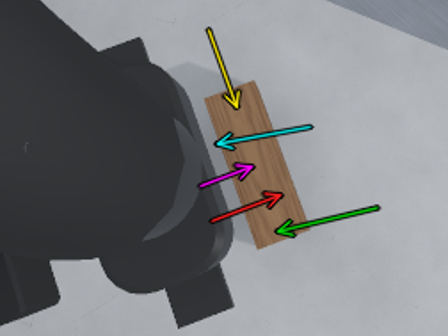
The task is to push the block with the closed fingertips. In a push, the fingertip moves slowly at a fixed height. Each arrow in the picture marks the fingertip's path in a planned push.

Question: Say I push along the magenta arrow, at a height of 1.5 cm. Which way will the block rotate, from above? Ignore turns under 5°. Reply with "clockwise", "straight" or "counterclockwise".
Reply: straight
